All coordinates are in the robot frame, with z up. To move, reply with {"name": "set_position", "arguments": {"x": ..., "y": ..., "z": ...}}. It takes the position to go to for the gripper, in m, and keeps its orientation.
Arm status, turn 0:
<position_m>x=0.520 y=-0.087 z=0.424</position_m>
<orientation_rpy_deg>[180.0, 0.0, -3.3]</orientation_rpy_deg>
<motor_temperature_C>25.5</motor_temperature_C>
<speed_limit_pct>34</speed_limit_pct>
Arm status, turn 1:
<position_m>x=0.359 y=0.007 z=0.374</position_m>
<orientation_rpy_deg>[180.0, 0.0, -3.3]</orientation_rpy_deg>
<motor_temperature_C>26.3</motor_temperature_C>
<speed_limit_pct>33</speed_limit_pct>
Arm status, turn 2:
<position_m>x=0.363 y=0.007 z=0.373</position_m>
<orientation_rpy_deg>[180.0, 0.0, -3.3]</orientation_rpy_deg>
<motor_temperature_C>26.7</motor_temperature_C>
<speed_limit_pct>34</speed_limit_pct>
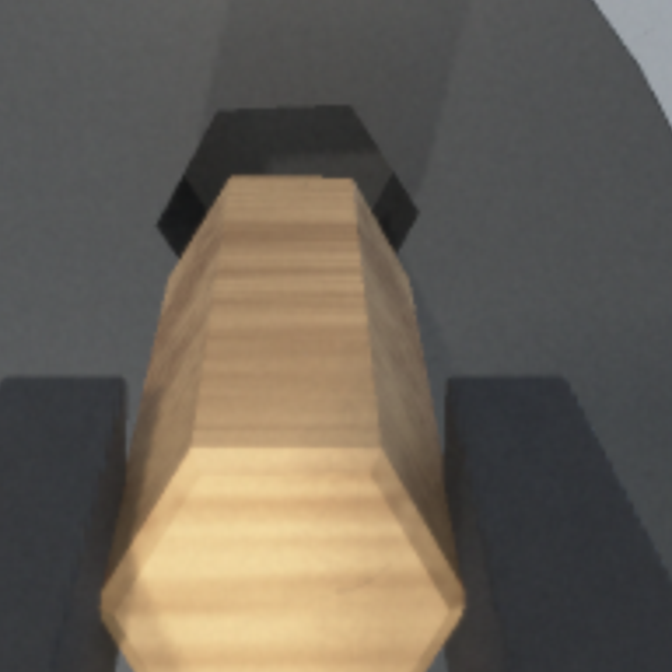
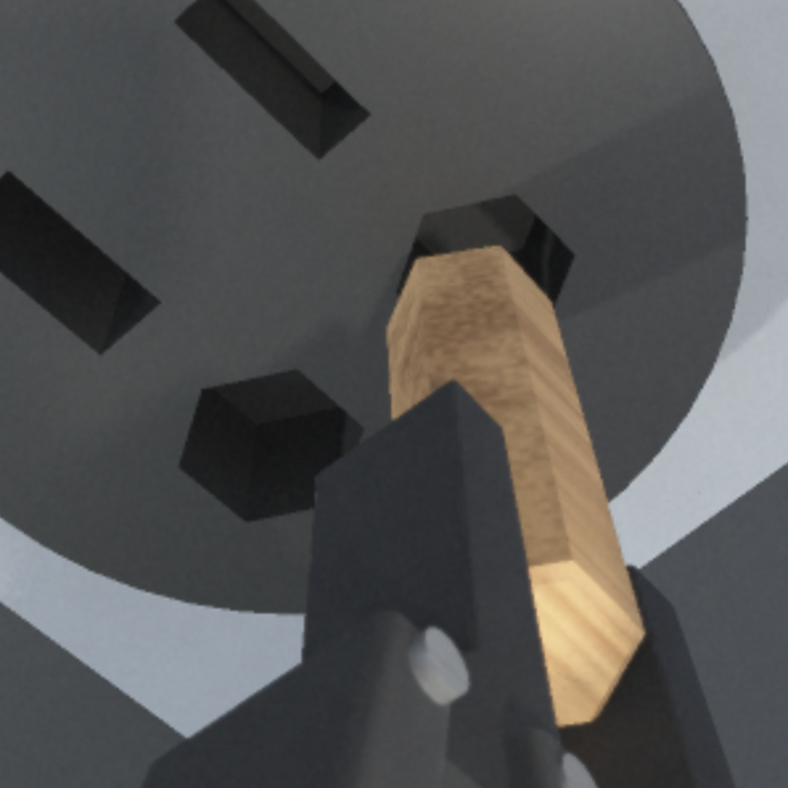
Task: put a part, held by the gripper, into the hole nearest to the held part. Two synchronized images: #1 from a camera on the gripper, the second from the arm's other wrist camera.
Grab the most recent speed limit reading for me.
34%
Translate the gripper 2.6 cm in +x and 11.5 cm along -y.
{"name": "set_position", "arguments": {"x": 0.389, "y": -0.108, "z": 0.373}}
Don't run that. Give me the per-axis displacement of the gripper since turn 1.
x=0.004 y=0.000 z=-0.001
